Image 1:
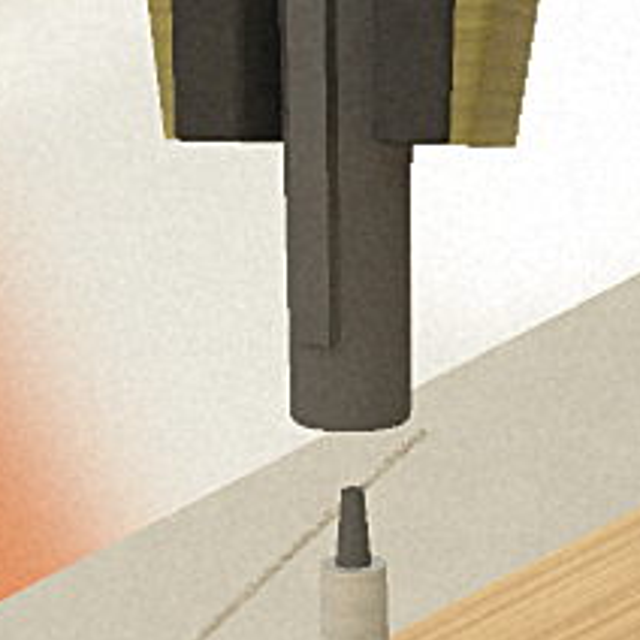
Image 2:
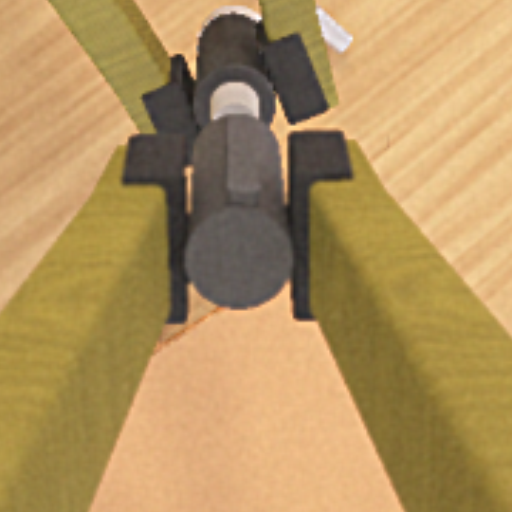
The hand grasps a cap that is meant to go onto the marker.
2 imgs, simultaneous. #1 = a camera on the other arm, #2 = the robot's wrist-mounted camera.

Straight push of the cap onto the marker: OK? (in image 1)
Yes. It's lined up and straight, so slide it straight on.
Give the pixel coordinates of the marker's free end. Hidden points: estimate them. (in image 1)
(352, 489)
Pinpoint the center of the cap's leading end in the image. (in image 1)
(350, 418)
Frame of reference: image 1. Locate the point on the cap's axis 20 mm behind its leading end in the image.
(348, 217)
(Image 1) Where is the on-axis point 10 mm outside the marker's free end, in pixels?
(351, 395)
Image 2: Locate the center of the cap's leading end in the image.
(236, 155)
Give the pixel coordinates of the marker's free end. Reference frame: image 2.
(235, 140)
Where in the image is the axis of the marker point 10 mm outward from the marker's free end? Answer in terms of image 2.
(235, 160)
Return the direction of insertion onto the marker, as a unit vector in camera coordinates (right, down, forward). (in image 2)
[0.02, -0.34, 0.94]
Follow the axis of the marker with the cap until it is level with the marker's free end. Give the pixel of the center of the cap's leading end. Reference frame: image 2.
(236, 141)
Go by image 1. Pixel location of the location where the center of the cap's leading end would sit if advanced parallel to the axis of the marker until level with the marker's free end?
(351, 489)
